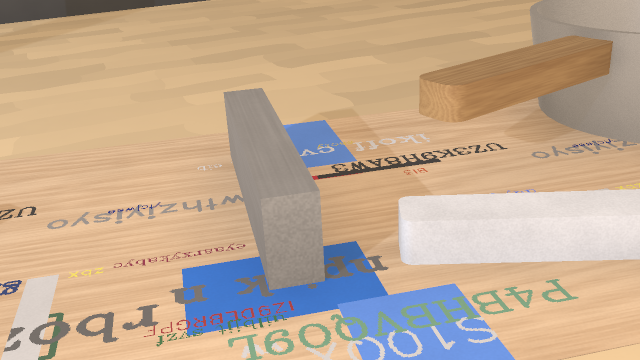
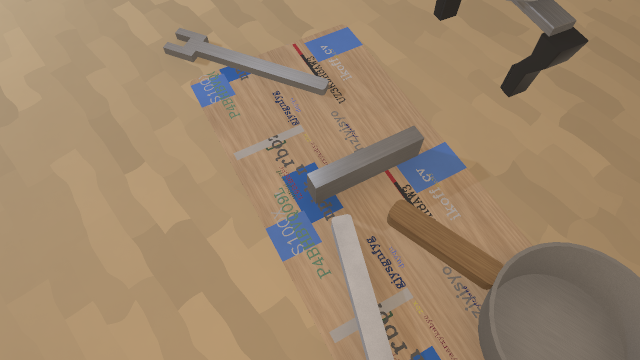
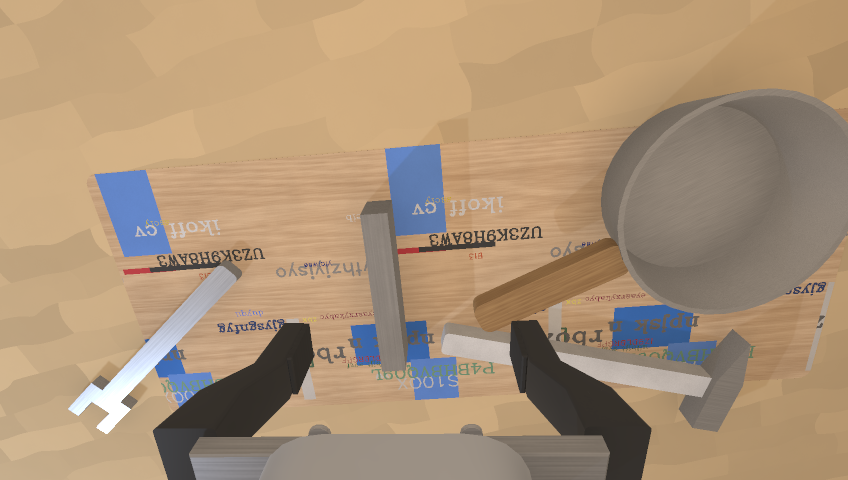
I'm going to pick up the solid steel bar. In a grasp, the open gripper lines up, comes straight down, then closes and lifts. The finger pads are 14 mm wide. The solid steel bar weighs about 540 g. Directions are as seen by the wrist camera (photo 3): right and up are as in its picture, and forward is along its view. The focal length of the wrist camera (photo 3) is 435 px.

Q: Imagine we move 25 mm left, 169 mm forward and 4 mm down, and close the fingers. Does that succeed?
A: Yes
